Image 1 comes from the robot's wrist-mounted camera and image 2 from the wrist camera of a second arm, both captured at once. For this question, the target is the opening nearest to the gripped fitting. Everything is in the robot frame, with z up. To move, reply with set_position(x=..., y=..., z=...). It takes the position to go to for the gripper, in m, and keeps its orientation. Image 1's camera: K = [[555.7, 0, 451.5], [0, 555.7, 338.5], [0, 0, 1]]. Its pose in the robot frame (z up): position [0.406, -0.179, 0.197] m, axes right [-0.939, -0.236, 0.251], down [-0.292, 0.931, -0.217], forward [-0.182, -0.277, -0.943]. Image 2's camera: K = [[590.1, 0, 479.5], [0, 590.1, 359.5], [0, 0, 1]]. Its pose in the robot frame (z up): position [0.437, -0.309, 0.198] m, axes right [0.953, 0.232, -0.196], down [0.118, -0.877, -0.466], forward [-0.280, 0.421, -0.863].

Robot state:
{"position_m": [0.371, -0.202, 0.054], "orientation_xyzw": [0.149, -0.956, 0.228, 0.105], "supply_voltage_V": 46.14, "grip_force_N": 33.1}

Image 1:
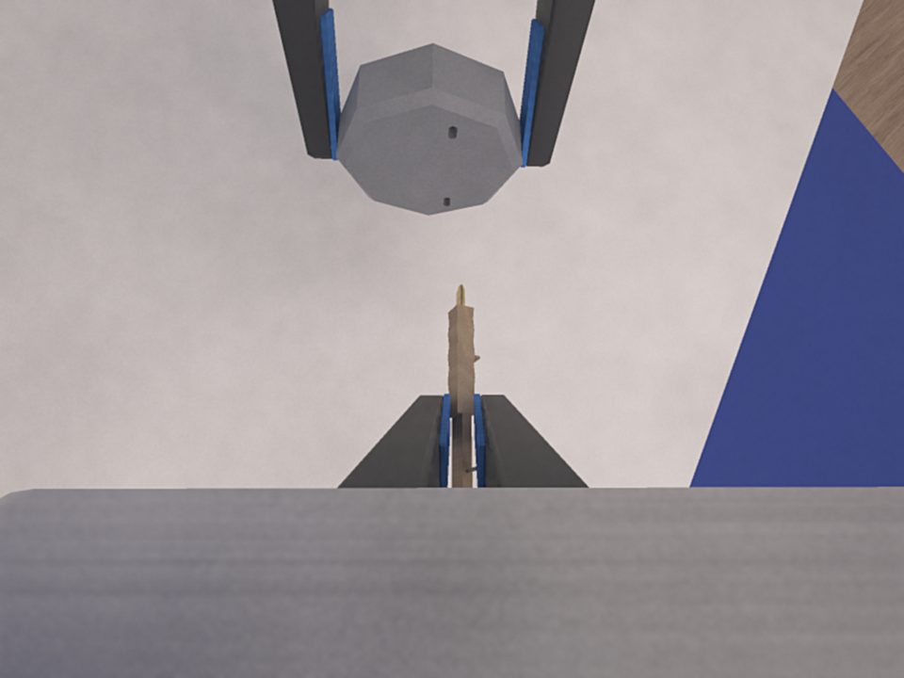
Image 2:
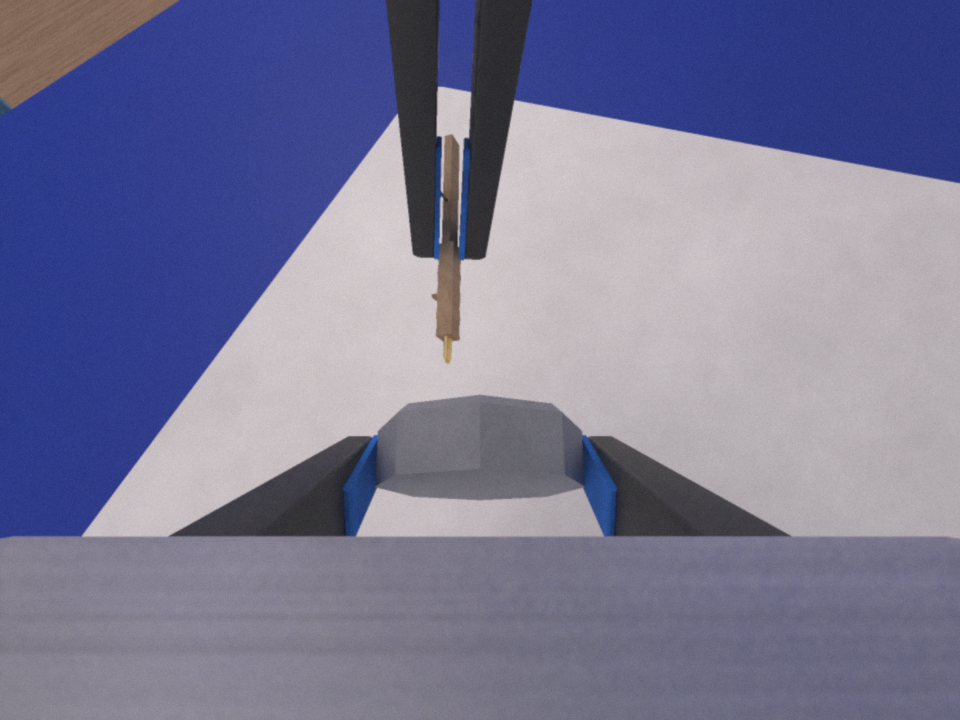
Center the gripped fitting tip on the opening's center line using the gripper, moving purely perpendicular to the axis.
set_position(x=0.377, y=-0.202, z=0.060)
